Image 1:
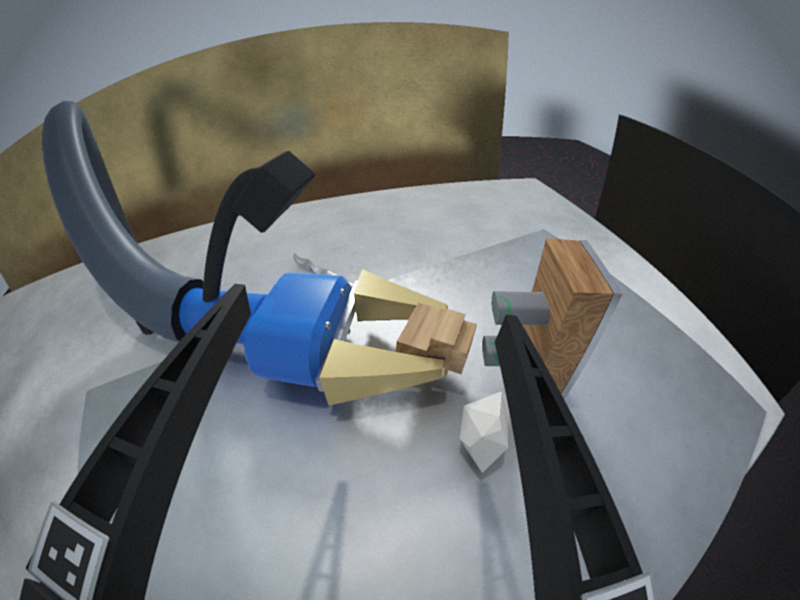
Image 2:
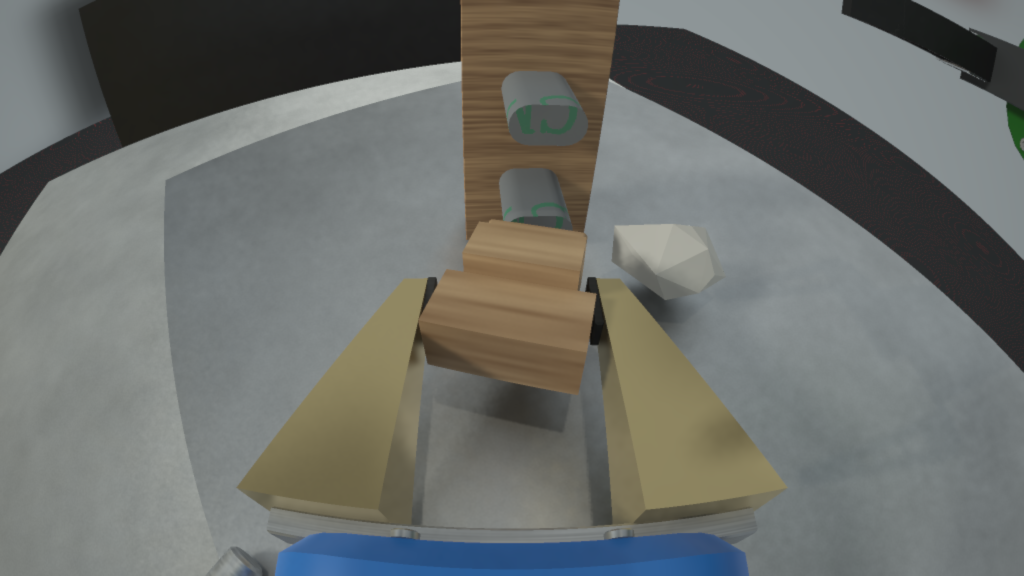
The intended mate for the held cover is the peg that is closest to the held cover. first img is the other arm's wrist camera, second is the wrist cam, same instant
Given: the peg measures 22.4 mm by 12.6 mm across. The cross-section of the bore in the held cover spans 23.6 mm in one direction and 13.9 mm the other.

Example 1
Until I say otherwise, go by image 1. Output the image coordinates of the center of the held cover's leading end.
x=469, y=348
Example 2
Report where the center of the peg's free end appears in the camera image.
x=484, y=350
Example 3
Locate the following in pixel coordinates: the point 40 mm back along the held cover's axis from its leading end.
x=412, y=331
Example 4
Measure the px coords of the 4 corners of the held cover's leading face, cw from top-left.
x=477, y=323, x=471, y=343, x=461, y=375, x=467, y=354
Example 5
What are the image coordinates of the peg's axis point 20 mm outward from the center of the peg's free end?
x=454, y=350
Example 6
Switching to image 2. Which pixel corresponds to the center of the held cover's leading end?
x=536, y=252
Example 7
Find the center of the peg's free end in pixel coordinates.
x=538, y=231
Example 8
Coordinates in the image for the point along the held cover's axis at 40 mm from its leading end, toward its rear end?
x=503, y=348
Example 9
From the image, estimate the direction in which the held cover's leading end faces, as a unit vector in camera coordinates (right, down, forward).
[0.24, -0.65, 0.72]
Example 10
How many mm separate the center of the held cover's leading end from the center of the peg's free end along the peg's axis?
9.6 mm
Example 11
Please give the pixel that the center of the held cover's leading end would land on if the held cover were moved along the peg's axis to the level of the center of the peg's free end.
x=532, y=233
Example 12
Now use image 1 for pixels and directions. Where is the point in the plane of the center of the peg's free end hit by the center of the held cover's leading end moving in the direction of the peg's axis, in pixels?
x=484, y=349
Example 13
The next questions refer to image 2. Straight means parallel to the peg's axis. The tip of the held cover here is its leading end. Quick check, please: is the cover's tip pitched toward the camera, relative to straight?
No
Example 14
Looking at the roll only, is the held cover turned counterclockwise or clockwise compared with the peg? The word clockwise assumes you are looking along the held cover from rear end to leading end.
counterclockwise
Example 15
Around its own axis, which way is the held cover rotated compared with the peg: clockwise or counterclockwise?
counterclockwise
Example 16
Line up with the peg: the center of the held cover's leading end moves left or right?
right
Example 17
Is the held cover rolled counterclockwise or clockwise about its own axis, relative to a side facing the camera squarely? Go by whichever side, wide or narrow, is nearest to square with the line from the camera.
counterclockwise
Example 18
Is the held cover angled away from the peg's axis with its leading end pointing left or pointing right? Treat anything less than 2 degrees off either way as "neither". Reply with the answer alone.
right
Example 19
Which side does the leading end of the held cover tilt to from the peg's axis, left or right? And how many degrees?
right, 17.6 degrees
